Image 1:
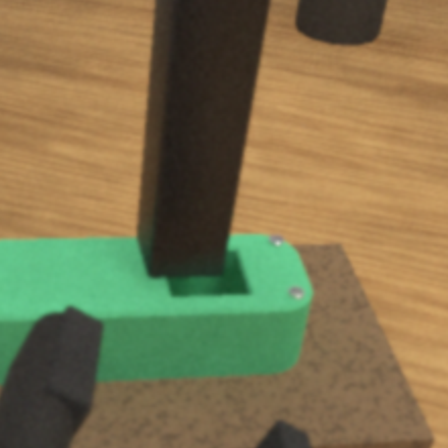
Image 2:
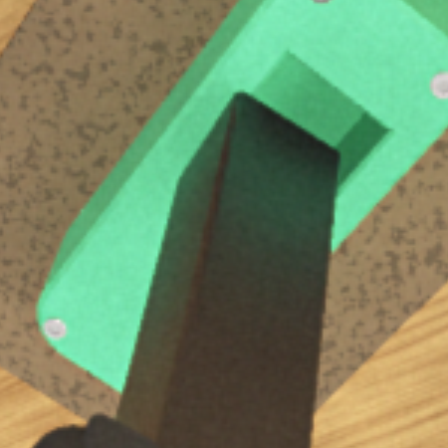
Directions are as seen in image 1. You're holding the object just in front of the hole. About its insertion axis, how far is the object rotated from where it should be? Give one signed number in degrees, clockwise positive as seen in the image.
-4°

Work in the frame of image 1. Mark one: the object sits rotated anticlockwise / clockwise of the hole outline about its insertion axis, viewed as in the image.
anticlockwise

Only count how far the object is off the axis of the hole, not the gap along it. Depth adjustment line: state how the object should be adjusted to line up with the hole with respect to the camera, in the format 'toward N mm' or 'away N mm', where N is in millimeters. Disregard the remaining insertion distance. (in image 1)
toward 1.6 mm

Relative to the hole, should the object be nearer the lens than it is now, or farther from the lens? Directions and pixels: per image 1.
Nearer

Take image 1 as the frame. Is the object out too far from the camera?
Yes

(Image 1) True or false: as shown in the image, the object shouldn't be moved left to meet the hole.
True

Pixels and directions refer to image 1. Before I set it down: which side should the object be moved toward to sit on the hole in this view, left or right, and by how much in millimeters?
Right, 7.1 millimeters

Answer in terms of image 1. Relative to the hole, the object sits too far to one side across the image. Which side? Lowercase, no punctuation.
left

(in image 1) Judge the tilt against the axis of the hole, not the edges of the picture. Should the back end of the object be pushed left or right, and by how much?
Left, 3°

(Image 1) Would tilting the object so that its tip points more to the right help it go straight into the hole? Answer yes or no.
yes

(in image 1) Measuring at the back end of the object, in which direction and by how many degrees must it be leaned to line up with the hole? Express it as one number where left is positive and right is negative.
+3°
